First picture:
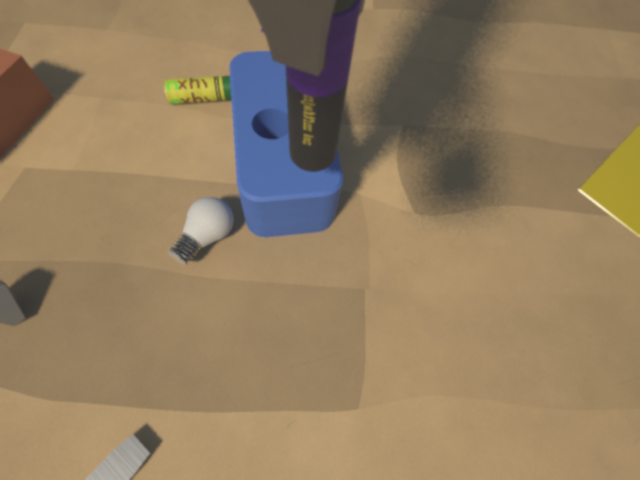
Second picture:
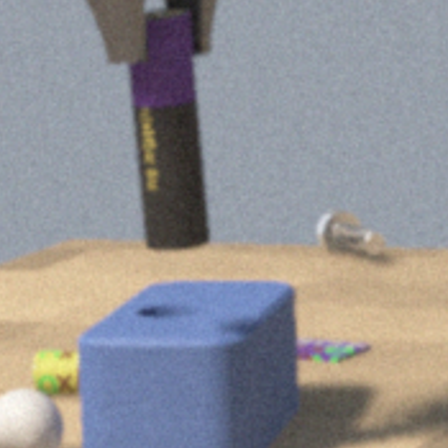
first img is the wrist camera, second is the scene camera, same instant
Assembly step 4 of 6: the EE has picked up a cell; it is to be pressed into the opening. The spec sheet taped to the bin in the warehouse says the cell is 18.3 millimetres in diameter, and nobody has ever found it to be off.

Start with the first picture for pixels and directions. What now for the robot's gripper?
Tilt the cell's upper end 5° away from the camera, pivoting on its tip. Shift the cell 17.8 mm left and 37.8 mm away from the camera. Then slide it straight in.

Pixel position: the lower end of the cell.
[312, 151]

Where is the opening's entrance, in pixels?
[271, 123]

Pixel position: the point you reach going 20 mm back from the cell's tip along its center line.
[314, 118]

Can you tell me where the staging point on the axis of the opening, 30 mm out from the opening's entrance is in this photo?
[268, 73]

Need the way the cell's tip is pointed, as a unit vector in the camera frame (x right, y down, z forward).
[-0.05, 0.34, 0.94]

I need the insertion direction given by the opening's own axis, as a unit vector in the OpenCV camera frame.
[-0.07, 0.42, 0.91]

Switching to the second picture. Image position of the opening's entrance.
[169, 311]

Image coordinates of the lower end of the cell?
[178, 244]

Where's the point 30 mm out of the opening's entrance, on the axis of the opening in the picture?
[164, 211]

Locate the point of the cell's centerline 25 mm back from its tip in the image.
[169, 156]

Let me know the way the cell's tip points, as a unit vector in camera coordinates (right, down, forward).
[0.09, 0.98, 0.16]

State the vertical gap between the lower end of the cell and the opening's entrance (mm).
26.5

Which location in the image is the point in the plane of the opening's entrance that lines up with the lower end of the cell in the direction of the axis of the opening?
[182, 337]

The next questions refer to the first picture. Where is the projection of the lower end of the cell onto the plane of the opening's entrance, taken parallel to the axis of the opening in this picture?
[309, 188]
